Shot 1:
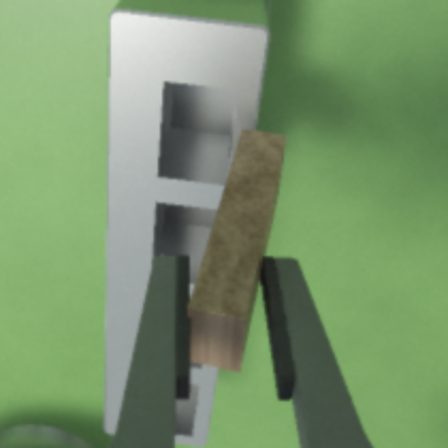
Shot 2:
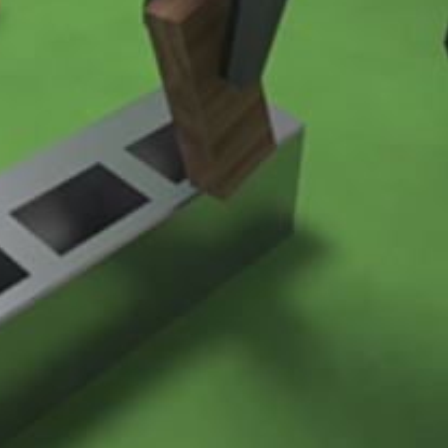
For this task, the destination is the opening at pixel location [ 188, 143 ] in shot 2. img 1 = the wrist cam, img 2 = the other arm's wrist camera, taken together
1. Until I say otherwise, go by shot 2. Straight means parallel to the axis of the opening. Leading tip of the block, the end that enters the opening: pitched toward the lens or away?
Away
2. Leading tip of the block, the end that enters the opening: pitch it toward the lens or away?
Toward the lens
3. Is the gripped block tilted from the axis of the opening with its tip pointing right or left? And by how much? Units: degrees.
Right, 15.0 deg
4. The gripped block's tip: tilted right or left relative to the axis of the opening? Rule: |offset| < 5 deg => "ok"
Right
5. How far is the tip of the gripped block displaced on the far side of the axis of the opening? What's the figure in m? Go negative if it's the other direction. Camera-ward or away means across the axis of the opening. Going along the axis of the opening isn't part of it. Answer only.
-0.0124
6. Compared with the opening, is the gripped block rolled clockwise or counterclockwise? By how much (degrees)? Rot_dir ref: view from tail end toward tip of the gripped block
Counterclockwise, 2.9 deg
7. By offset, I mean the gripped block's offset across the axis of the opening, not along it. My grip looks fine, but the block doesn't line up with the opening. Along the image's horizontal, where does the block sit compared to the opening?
To the right of it.
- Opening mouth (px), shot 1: (196, 135)
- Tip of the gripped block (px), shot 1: (261, 162)
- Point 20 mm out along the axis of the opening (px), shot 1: (187, 180)
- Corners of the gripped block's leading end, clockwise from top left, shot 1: (242, 128), (286, 135), (279, 193), (238, 186)
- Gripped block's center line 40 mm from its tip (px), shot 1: (225, 302)
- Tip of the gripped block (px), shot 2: (233, 166)
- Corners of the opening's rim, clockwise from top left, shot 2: (122, 148), (199, 105), (253, 138), (176, 185)
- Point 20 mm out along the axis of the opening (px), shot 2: (193, 72)
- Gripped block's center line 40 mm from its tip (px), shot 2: (198, 24)
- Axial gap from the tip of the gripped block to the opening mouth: 0.0042 m
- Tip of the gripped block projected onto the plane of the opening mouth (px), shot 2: (232, 181)
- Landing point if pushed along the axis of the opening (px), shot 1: (261, 153)
